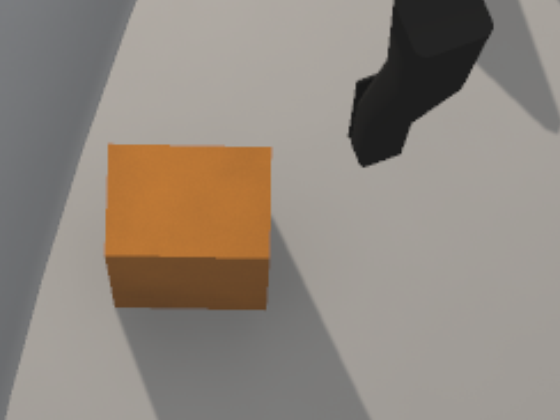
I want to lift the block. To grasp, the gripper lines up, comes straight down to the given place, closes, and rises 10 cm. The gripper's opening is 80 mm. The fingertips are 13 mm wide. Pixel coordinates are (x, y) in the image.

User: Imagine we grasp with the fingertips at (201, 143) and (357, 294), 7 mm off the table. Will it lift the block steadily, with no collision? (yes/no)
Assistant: no
